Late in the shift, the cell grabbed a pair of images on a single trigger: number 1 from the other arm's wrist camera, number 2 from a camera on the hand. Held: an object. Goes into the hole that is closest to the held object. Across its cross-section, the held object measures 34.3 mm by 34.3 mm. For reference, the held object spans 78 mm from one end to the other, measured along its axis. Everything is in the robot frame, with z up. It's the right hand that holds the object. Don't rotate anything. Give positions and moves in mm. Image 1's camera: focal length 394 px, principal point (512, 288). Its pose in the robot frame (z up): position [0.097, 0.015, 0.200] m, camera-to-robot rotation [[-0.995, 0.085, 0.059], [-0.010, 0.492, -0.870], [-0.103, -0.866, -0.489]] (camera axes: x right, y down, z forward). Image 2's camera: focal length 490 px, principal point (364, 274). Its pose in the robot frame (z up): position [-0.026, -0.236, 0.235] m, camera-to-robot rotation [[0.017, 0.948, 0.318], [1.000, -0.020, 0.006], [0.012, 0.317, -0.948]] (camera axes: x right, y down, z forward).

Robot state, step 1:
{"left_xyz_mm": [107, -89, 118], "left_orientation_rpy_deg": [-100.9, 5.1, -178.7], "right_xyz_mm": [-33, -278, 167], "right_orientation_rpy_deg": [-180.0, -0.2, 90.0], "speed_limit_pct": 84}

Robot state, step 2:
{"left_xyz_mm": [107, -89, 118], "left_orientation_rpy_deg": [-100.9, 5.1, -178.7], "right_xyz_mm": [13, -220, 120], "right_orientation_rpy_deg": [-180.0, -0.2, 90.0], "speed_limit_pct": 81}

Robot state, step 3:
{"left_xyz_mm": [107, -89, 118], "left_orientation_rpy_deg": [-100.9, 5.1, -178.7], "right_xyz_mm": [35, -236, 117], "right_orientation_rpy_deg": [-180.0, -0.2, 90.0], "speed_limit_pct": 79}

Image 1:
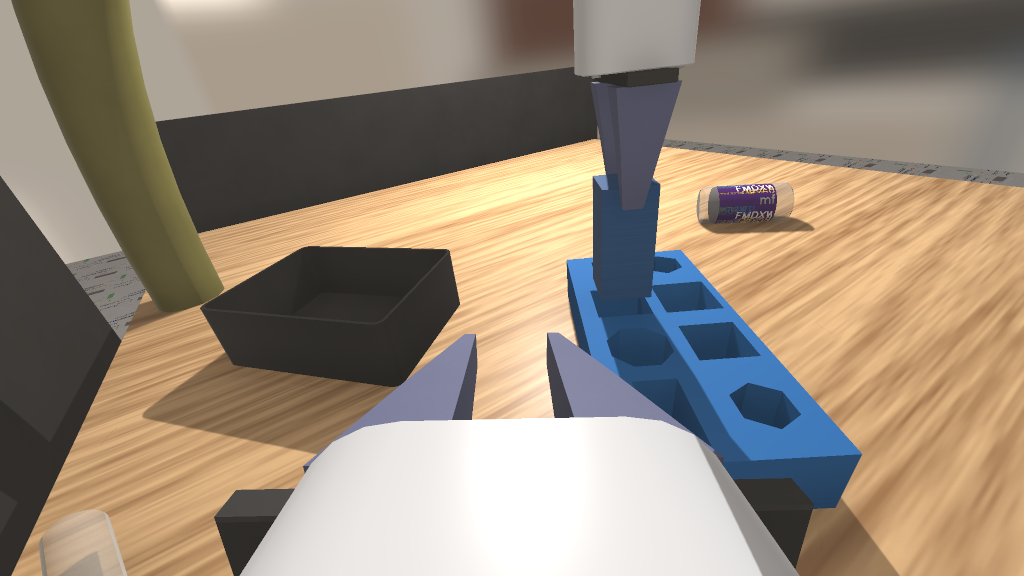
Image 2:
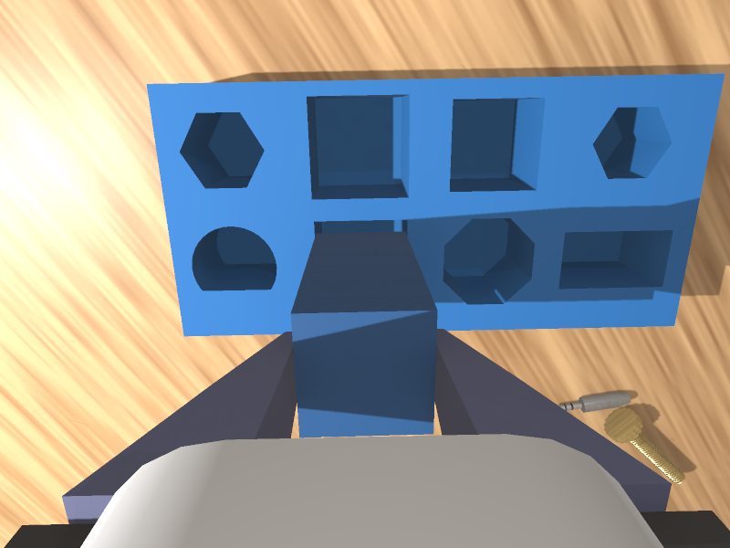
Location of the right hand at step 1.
[-33, -278, 167]
